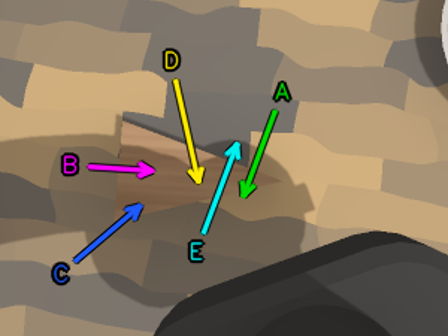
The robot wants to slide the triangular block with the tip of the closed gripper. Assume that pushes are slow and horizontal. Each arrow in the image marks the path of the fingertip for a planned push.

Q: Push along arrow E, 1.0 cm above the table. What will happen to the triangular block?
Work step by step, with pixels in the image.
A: The push goes from (203, 232) to (236, 144).
In the image, it goes mostly up.
The center of mass is at (176, 173).
The push's line passes right of the center of mass.
Pushing up, right of the center of mass, turns it counterclockwise.
Answer: It slides, and turns counterclockwise by about 40° (seen from above).
